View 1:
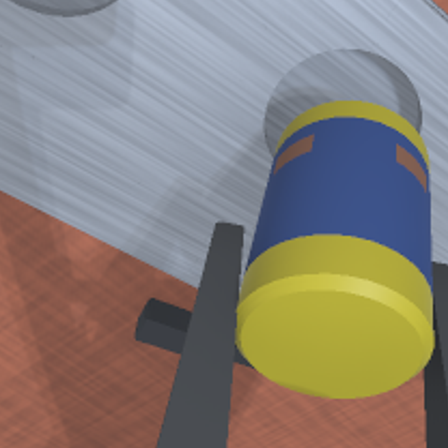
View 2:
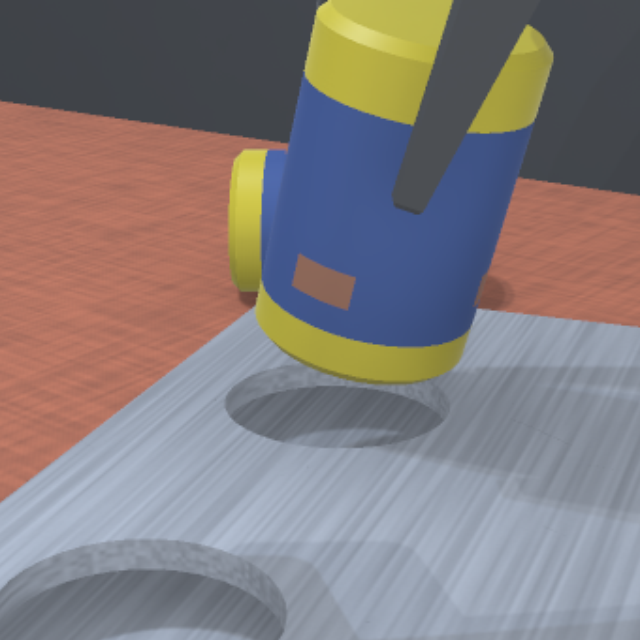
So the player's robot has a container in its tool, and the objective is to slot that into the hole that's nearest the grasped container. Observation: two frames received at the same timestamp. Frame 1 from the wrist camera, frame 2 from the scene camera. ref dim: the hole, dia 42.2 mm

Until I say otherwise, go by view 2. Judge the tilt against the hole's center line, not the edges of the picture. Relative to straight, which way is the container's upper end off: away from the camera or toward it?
Its upper end is off toward the camera.
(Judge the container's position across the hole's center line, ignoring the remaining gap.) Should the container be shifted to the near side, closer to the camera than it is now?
Yes
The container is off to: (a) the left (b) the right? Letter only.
b
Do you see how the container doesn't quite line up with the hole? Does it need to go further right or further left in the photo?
It needs to go further left.
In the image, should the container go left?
Yes
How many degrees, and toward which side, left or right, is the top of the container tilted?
11 degrees, right
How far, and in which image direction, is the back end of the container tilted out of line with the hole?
11° to the right
